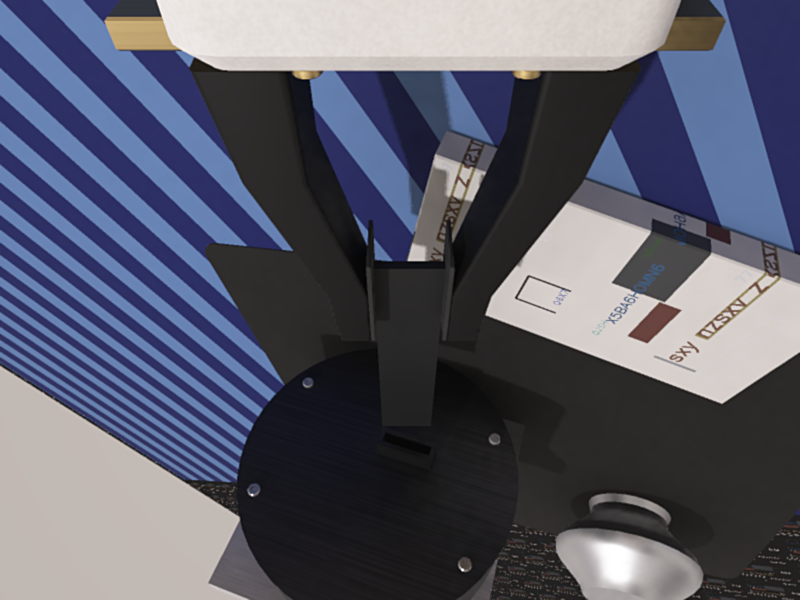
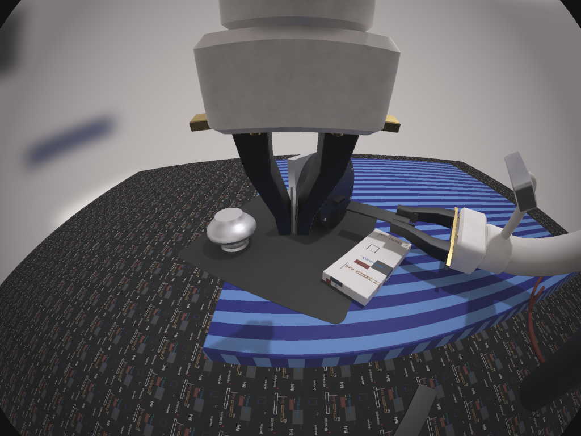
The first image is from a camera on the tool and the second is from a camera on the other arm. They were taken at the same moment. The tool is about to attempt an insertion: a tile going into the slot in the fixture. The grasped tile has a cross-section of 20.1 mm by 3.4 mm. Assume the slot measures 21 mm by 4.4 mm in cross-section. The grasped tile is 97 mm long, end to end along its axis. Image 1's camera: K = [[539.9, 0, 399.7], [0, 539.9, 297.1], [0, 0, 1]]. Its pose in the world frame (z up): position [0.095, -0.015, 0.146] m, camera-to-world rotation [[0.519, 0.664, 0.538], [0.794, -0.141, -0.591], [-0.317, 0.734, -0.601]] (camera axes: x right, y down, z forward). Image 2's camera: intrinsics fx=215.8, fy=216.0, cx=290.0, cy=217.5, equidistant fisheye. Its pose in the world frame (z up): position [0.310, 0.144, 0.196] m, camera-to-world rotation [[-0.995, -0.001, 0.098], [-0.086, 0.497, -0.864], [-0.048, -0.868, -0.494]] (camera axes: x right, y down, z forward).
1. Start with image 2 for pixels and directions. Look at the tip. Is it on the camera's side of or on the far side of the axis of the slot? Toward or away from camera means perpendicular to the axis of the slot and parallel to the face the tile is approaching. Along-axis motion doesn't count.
Far side
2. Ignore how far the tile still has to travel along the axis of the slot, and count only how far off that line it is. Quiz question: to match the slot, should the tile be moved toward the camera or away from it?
Toward it
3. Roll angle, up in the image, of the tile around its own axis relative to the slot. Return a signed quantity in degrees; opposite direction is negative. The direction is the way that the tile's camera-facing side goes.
-18.5
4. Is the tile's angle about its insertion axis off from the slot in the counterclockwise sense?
Yes.
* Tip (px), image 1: (406, 422)
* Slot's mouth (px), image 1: (407, 443)
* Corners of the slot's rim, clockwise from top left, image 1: (385, 431), (431, 446), (429, 455), (382, 440)
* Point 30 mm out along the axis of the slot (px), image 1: (407, 410)
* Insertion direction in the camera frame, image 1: [0.00, 0.63, 0.77]
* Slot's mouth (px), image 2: (341, 201)
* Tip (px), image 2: (348, 205)
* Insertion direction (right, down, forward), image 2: [-0.79, -0.27, 0.55]
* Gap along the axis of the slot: 11.3 mm
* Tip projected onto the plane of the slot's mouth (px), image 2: (342, 203)
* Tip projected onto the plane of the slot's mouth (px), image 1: (406, 434)
